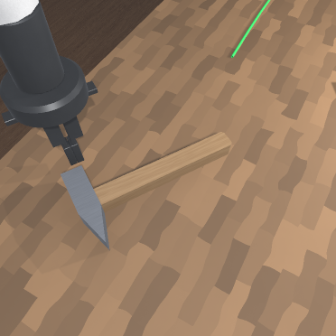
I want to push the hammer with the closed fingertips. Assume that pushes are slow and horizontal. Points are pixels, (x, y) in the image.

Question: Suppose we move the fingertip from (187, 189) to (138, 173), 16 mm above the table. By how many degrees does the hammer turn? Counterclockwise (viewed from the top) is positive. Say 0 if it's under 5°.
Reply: 23
